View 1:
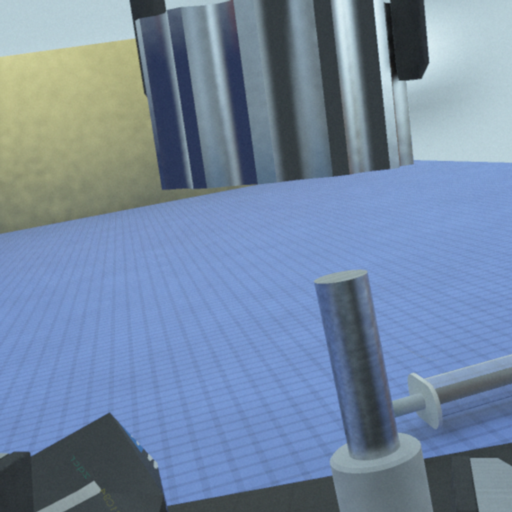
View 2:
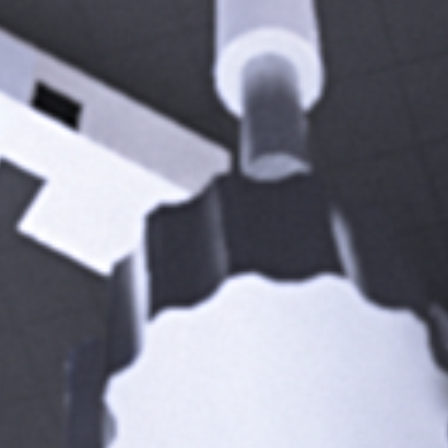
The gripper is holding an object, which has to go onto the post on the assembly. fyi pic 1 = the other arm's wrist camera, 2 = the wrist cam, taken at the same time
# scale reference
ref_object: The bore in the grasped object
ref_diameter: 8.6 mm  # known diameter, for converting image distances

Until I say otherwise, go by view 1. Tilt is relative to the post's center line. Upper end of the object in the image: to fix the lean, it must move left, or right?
left
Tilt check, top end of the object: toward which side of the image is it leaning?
Right
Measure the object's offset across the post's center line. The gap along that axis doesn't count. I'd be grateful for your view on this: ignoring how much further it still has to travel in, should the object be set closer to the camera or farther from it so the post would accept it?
farther
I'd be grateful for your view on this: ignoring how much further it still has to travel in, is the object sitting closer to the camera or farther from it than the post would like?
closer
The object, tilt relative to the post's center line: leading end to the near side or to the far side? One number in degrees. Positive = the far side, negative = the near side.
-1
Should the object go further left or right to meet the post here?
right
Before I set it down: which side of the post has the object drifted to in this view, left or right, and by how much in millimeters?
Left, 4 millimeters
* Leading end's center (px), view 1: [289, 175]
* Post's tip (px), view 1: [340, 276]
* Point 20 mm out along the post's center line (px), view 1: [314, 143]
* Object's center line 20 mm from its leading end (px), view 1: [270, 26]
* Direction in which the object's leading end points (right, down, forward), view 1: [0.09, 0.97, 0.22]
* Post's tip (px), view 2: [276, 184]
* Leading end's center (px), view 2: [261, 308]
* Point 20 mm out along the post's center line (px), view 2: [283, 279]
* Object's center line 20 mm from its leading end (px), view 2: [280, 421]
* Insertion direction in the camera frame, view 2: [0.08, -0.36, 0.93]
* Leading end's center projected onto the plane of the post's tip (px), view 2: [257, 228]
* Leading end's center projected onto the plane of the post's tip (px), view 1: [312, 288]
